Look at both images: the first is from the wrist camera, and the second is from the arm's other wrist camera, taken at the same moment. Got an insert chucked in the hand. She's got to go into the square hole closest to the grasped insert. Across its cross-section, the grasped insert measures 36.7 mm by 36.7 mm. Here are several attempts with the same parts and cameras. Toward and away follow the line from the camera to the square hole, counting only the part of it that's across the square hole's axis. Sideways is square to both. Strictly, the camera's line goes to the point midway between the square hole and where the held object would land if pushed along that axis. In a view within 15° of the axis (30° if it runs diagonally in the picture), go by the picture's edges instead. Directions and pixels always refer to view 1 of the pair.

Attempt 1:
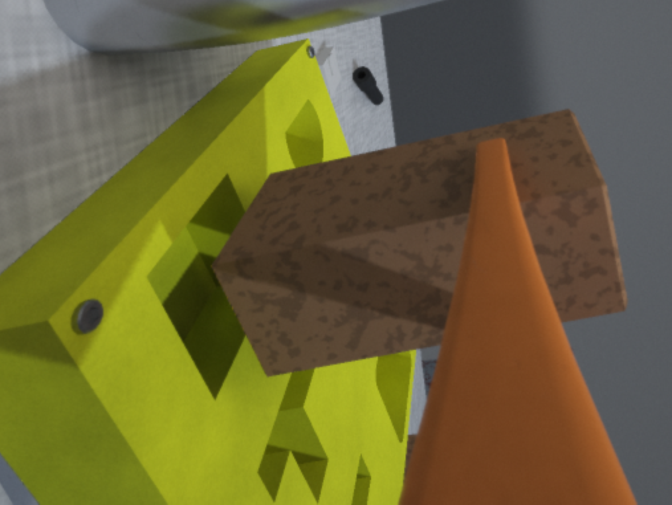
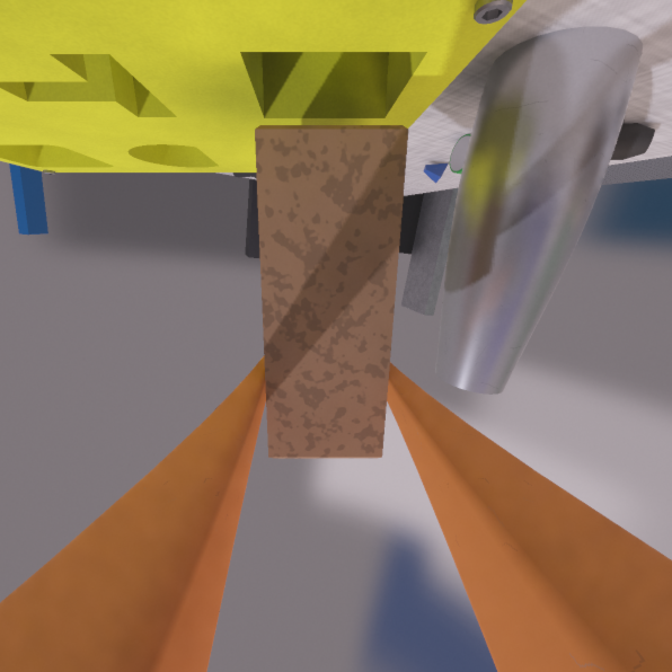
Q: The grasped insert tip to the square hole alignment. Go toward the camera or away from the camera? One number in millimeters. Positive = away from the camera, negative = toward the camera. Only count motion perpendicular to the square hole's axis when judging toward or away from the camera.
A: 0.0
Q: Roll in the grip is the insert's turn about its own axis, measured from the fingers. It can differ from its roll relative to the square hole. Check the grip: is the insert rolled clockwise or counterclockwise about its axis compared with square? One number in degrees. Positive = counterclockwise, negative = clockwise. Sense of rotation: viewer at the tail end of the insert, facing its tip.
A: 0
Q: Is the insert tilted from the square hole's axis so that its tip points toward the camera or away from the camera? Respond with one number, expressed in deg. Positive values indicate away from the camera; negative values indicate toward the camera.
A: 0
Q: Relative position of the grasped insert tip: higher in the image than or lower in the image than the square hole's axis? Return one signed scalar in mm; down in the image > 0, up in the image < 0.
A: 0.0
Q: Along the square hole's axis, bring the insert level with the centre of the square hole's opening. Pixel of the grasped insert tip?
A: (221, 275)

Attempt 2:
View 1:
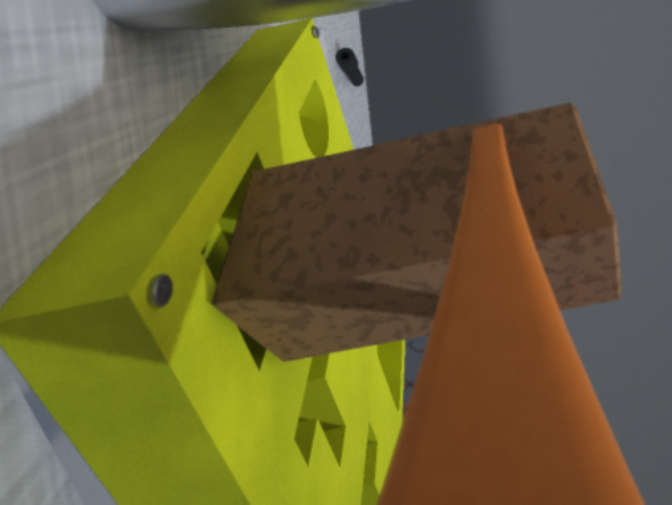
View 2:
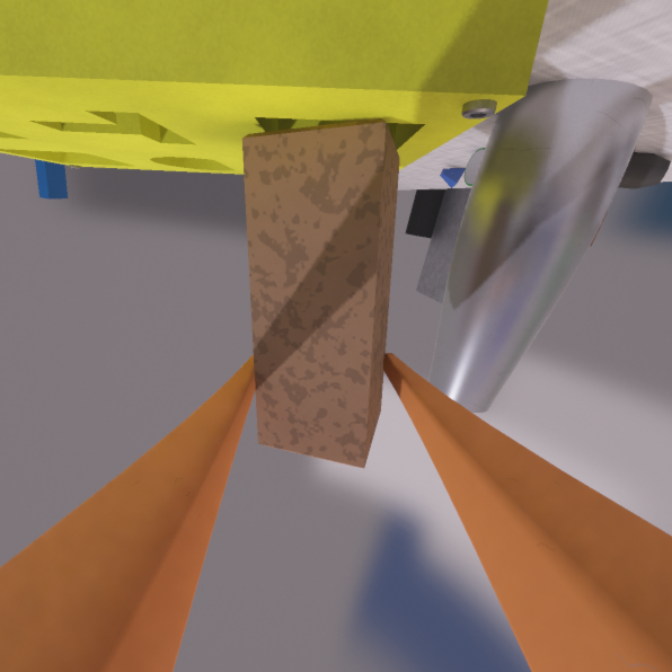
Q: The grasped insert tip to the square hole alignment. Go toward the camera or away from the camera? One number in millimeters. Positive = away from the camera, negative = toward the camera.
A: 1.4
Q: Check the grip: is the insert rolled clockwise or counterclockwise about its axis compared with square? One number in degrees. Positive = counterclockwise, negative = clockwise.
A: 20
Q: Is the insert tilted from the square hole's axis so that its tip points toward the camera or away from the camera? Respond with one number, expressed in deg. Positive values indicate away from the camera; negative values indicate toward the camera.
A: 5
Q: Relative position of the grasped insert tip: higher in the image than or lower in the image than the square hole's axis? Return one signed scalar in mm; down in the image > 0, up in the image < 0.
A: 3.7
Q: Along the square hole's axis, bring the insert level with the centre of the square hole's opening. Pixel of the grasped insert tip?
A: (256, 266)

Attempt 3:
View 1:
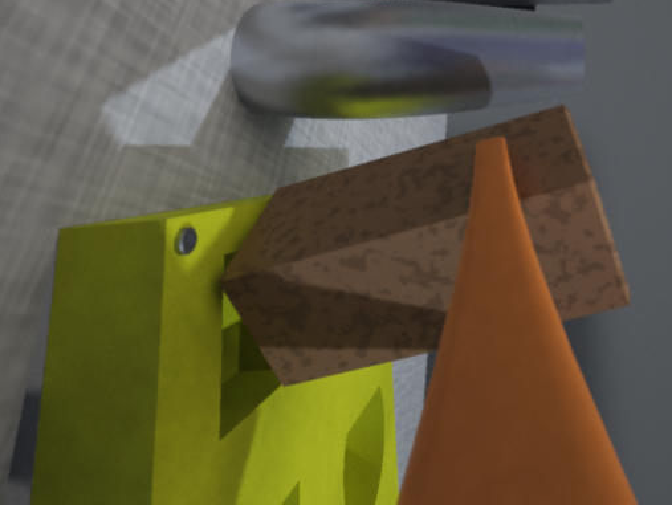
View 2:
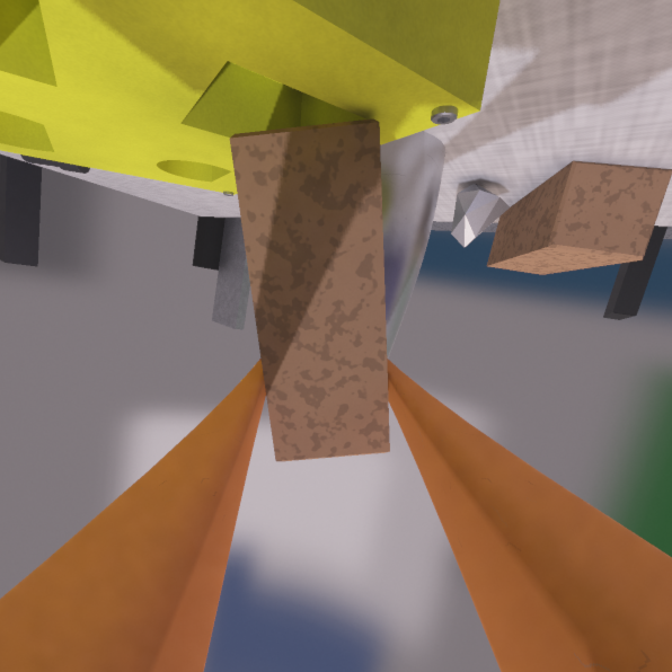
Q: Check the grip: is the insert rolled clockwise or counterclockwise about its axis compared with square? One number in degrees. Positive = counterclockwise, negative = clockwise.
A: 0
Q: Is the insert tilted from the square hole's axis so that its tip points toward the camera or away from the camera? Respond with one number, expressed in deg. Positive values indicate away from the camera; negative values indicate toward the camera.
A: 6
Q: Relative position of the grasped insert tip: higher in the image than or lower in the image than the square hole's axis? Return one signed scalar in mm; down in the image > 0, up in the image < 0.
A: -9.3
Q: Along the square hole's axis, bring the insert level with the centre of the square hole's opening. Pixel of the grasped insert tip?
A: (263, 281)

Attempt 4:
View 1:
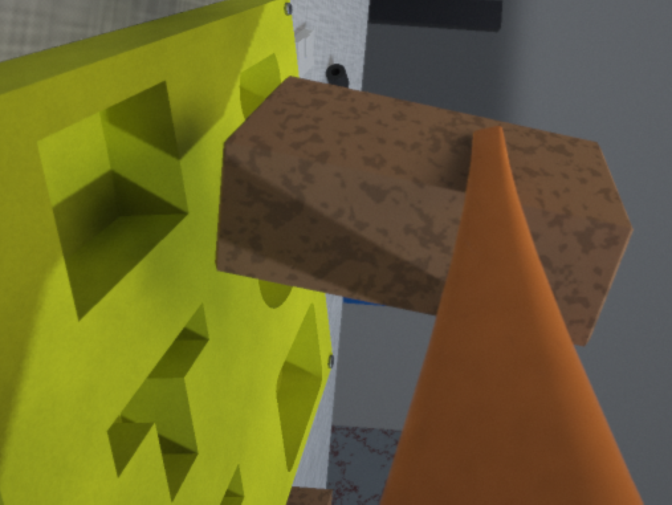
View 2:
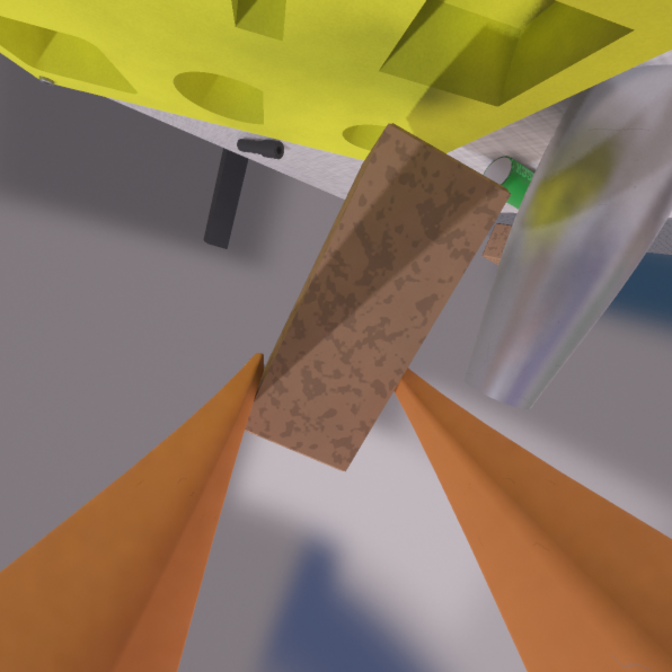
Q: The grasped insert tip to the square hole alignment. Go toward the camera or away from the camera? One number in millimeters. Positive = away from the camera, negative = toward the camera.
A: -10.8
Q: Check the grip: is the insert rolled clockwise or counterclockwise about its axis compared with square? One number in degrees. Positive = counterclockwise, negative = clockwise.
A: -1
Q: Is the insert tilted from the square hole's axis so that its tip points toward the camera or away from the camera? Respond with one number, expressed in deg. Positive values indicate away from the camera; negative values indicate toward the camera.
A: -7
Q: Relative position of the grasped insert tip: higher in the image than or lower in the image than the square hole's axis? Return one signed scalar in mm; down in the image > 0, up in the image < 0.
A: -4.2
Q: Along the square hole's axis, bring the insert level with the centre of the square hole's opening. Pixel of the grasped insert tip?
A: (158, 166)

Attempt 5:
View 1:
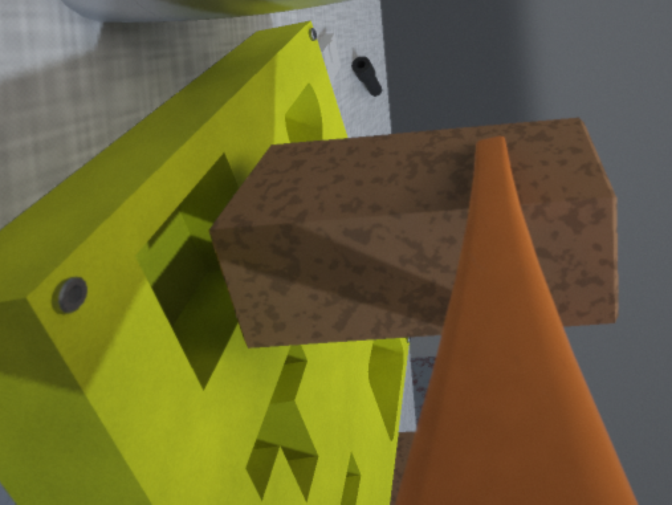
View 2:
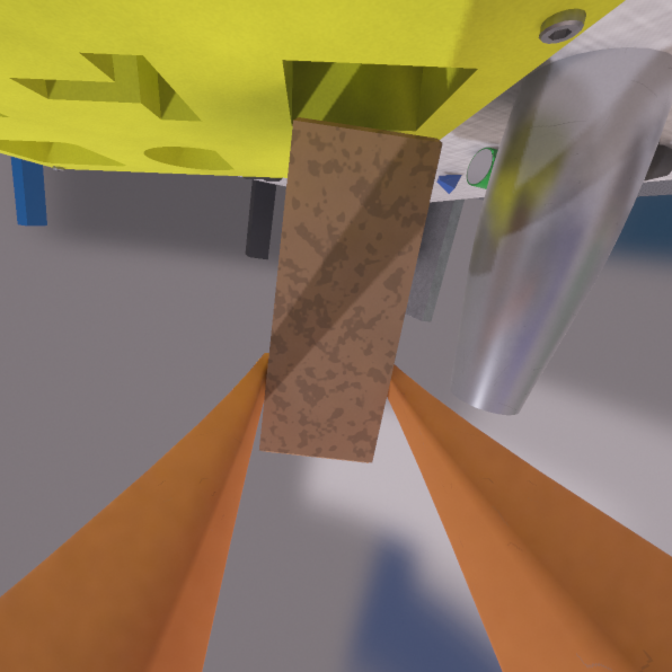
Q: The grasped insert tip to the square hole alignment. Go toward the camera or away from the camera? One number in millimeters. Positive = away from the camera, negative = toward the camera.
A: -4.7
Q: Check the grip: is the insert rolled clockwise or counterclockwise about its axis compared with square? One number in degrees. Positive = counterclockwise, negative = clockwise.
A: 0
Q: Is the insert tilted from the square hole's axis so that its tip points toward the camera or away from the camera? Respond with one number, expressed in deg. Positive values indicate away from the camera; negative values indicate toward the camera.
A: -3
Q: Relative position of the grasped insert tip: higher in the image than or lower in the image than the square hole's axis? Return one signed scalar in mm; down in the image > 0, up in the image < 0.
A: -3.7
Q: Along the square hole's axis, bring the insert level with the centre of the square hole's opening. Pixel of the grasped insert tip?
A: (225, 243)

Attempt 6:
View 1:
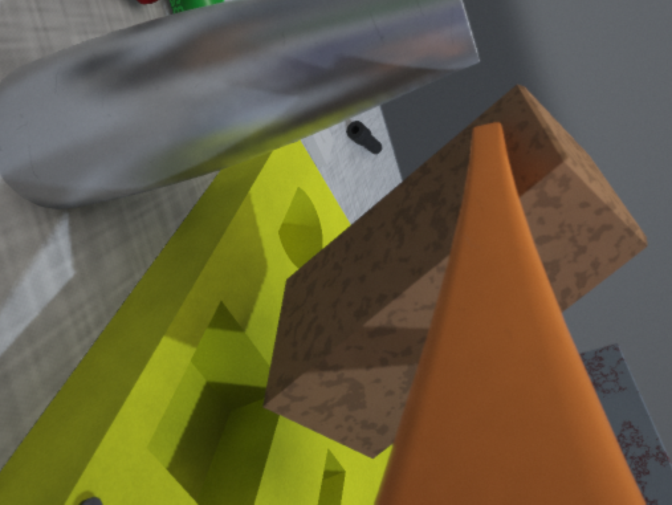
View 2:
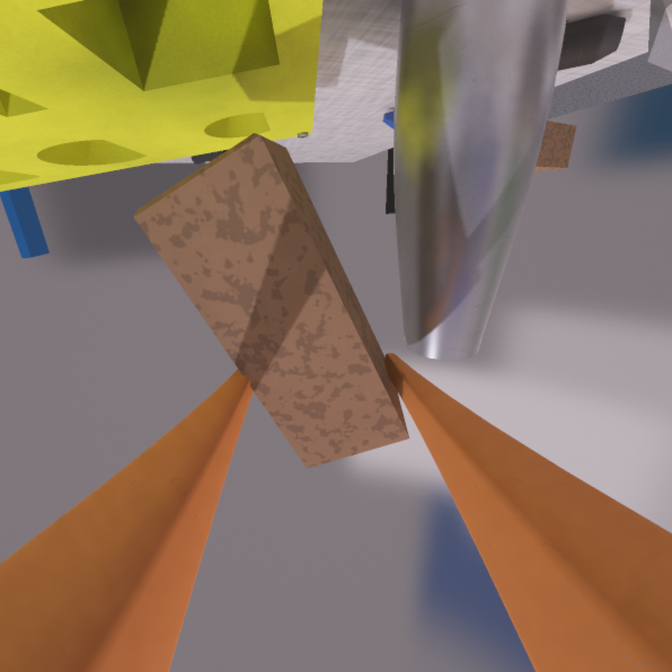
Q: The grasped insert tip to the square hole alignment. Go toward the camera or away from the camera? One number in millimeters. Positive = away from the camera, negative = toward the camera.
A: -4.3
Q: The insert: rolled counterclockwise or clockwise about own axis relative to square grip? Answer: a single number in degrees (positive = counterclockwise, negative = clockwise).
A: 6
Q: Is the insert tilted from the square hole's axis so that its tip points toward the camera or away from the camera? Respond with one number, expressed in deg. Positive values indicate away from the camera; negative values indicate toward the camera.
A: 11
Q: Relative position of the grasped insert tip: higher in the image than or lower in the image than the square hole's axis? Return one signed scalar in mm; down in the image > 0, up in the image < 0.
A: -2.6
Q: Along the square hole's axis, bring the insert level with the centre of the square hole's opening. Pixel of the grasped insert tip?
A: (238, 398)
